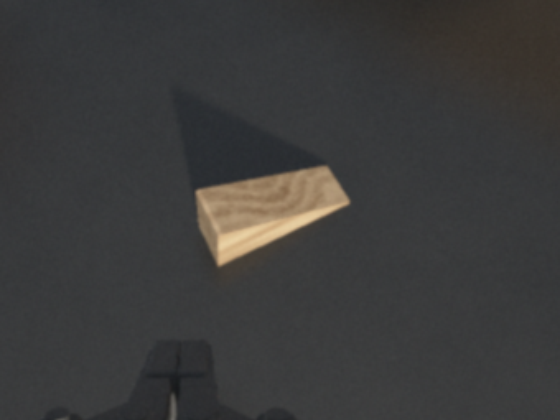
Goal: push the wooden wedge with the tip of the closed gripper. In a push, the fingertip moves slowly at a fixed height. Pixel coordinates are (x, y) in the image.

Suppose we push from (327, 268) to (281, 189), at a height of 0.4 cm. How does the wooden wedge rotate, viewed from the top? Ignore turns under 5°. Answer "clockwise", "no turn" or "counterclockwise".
counterclockwise
